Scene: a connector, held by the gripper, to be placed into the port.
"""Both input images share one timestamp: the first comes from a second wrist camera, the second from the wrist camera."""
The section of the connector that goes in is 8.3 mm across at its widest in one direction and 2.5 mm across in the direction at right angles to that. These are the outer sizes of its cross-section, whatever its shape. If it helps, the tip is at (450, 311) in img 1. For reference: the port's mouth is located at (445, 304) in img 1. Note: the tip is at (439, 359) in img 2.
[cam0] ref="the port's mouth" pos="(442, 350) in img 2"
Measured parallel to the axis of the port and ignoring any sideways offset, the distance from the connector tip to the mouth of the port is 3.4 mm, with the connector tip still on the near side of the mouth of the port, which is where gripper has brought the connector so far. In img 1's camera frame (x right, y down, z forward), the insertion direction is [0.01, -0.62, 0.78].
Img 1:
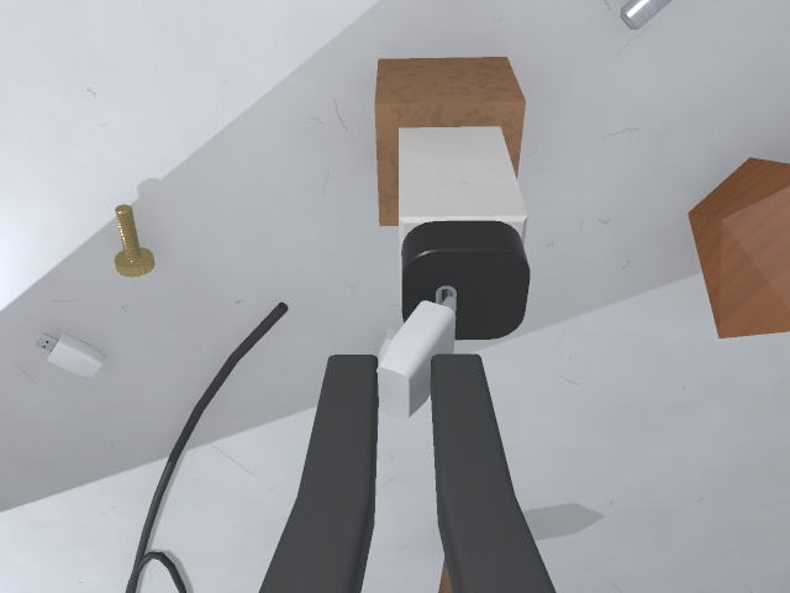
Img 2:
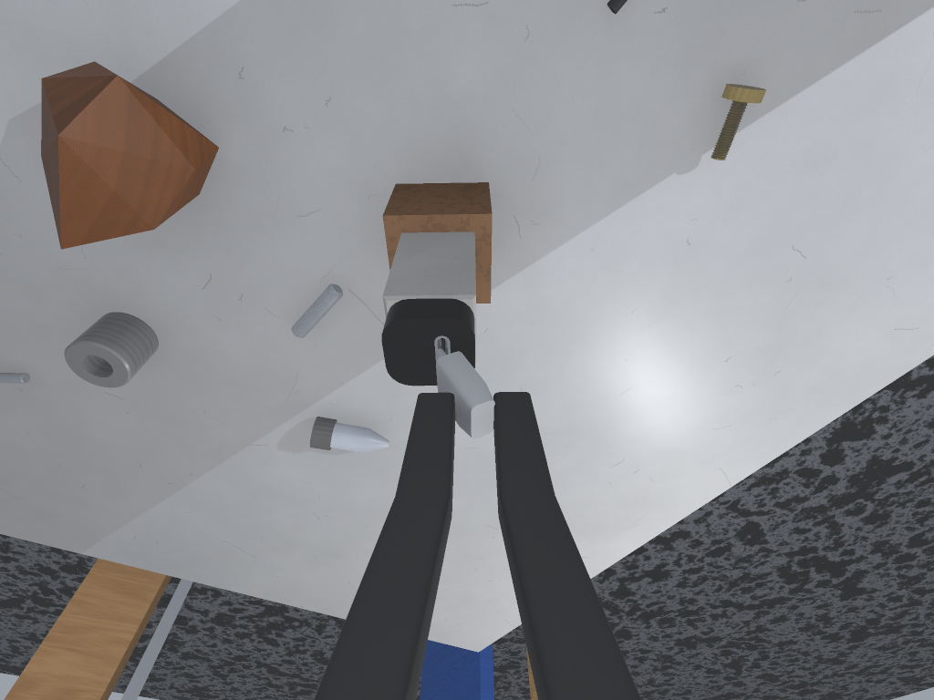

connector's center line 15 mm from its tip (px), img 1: (421, 353)
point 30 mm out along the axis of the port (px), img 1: (455, 407)
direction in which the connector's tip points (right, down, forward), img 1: [0.45, -0.55, 0.70]
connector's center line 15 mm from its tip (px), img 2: (461, 390)
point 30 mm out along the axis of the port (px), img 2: (436, 423)
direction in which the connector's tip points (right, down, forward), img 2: [-0.44, -0.55, 0.71]
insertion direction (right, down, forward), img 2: [0.01, -0.60, 0.80]
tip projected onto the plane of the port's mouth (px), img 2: (440, 352)
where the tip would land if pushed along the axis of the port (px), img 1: (449, 301)
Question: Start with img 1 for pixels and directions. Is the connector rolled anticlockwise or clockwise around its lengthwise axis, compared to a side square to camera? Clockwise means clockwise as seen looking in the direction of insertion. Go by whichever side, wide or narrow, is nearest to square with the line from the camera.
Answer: anticlockwise
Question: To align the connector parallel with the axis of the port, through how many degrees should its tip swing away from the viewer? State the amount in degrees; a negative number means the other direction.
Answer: -4.2
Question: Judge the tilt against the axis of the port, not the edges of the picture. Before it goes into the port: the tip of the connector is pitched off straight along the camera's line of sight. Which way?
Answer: Away from the lens
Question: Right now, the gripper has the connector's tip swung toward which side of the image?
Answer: Right
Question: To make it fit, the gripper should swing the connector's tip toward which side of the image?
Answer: Left
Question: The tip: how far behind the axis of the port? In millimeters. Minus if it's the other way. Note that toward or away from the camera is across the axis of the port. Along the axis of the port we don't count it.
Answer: -1
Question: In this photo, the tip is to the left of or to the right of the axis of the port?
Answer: right
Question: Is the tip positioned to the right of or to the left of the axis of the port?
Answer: right
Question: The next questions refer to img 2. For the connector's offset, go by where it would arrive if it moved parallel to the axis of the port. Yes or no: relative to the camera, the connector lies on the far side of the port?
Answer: Yes
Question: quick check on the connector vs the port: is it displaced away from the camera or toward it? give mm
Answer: away from the camera, 1 mm
